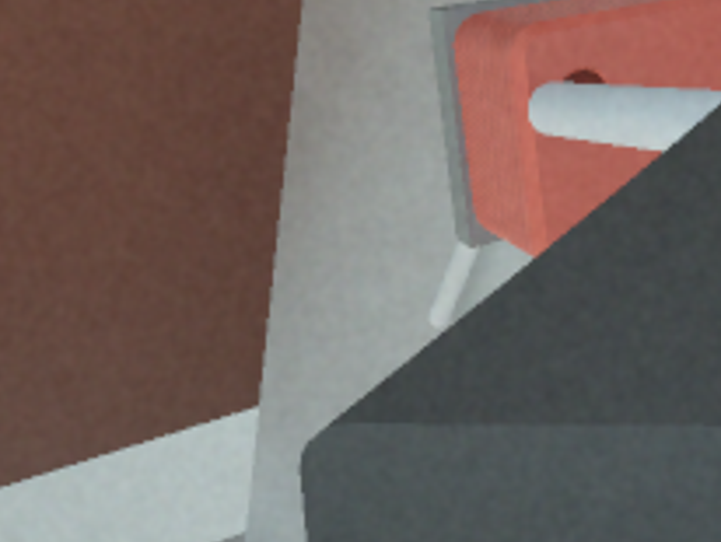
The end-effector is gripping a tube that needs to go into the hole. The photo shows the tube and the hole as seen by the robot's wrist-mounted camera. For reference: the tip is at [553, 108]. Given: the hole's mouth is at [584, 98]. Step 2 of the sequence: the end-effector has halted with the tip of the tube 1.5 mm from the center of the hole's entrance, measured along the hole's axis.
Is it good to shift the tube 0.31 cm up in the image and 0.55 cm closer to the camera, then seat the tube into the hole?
No. That move goes the wrong way. Swing the tube's back end 4.3° down in the image, pivoting on its tip. Move the tube 0.31 cm up in the image and 0.55 cm farther from the camera. Then push it straight in.
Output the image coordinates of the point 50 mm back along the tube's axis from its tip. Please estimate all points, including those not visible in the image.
[689, 121]
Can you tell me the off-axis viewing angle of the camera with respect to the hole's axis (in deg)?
23.9°
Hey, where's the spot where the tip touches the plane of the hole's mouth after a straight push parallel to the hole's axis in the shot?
[550, 107]
